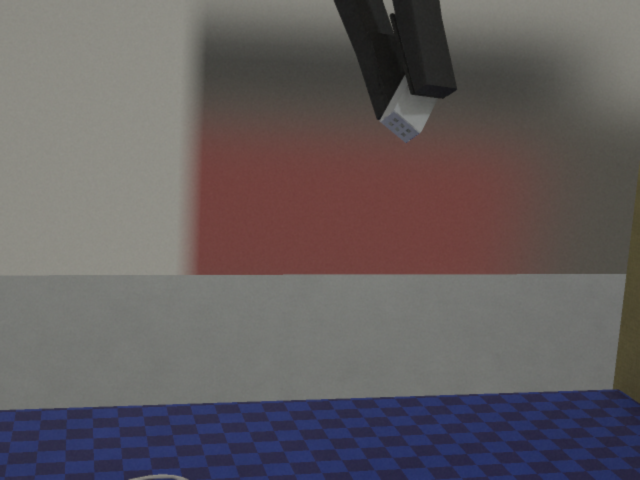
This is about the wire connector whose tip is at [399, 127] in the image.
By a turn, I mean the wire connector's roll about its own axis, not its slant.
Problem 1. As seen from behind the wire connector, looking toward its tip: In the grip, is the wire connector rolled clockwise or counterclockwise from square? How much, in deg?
4.2° clockwise
